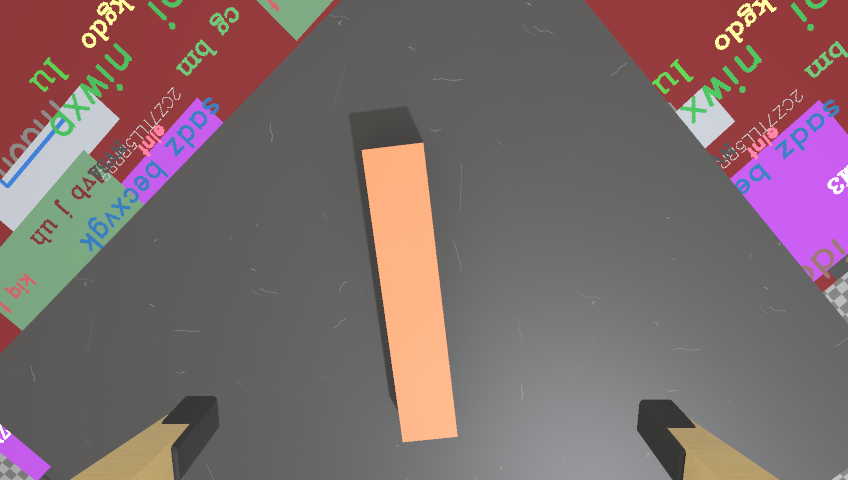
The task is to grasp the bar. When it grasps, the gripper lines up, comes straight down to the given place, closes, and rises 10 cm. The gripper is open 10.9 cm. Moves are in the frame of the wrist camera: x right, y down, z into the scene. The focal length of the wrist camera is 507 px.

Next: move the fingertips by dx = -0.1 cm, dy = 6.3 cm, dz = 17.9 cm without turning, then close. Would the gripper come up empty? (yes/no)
no

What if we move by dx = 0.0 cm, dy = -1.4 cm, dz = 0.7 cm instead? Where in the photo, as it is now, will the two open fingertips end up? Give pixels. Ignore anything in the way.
(228, 354) and (627, 357)

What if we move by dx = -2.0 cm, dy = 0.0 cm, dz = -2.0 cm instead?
(92, 443) and (585, 447)

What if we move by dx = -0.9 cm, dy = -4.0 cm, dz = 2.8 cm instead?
(224, 255) and (570, 257)

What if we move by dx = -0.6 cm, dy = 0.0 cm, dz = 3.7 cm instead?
(245, 374) and (572, 376)

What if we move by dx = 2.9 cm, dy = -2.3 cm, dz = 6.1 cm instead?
(360, 298) and (647, 300)

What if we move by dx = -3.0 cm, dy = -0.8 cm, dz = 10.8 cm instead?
(247, 317) and (477, 319)

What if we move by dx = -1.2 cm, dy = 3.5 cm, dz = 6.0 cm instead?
(251, 451) and (539, 453)
